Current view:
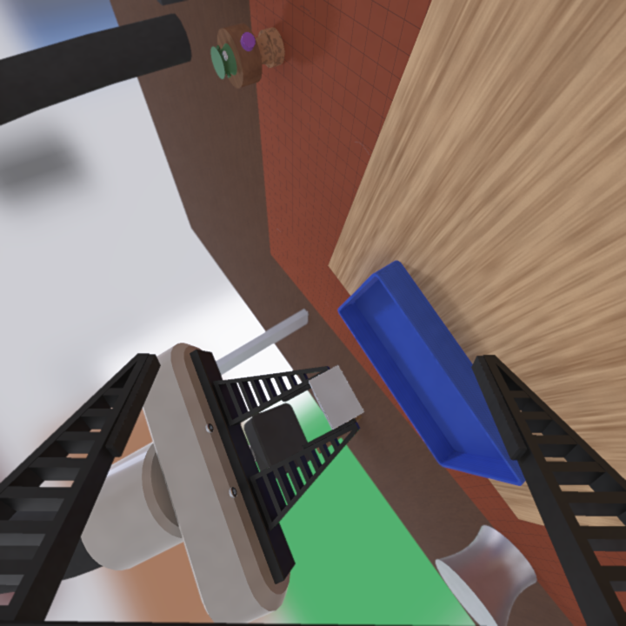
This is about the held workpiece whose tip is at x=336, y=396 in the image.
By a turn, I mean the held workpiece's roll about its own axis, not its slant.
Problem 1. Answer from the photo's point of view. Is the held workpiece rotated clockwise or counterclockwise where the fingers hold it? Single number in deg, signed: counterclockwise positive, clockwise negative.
2
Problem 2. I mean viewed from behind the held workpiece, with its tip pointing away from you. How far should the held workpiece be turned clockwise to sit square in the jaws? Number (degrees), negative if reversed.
-2
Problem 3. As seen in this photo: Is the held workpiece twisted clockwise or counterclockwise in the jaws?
counterclockwise
